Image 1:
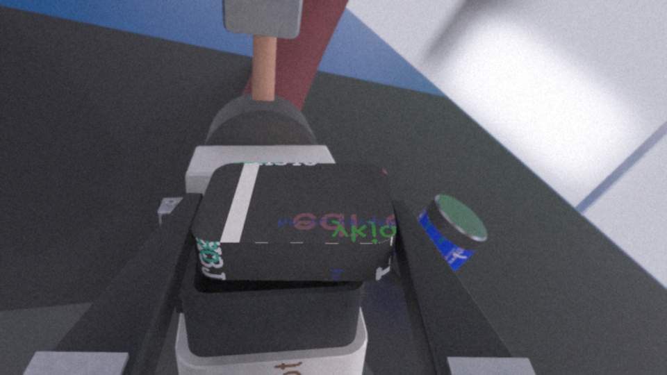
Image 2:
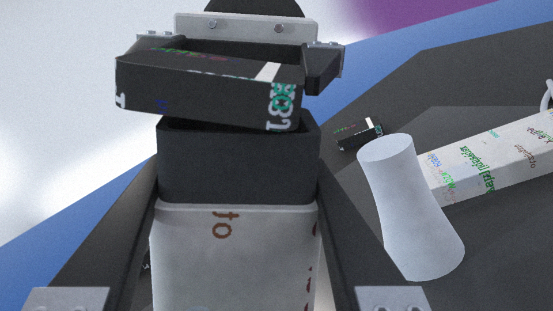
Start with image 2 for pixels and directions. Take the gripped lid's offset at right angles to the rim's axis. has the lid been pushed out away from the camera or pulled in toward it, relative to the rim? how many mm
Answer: pulled in toward the camera, 2 mm
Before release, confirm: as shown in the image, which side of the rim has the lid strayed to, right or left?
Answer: Left
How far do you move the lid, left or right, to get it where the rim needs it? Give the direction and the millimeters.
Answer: 8 mm right
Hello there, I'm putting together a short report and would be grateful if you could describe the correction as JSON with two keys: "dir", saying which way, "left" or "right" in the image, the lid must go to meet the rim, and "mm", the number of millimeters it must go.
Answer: {"dir": "right", "mm": 8}
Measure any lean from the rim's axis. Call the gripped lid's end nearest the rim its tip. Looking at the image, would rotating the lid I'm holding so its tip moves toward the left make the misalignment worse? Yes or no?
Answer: Yes
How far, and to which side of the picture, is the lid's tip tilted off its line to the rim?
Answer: 4° to the left
